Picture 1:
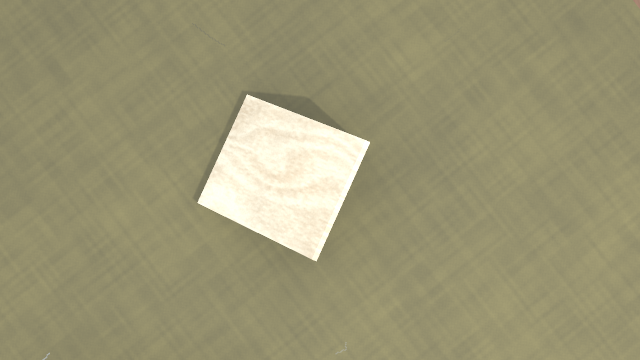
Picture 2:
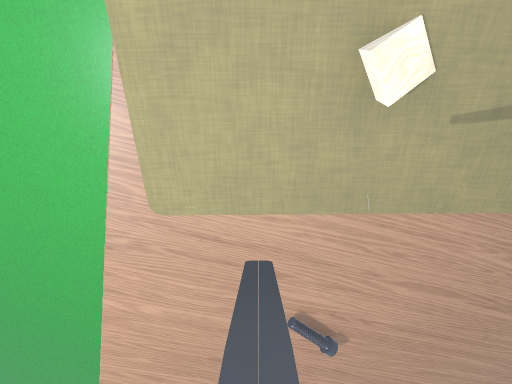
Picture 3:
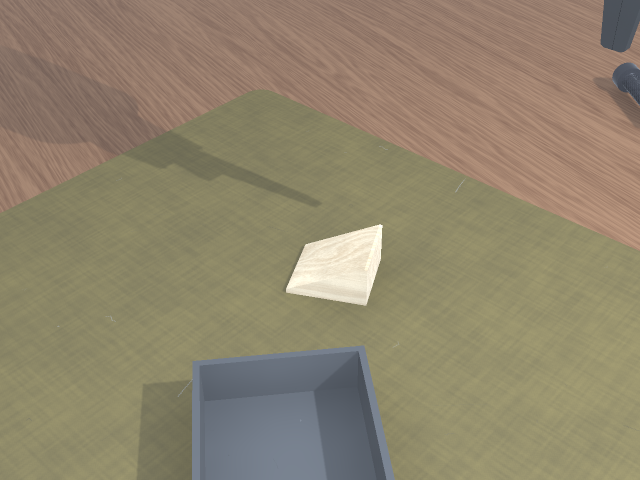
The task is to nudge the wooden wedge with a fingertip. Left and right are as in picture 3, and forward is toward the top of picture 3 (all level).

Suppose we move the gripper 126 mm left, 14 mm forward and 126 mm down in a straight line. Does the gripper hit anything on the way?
No
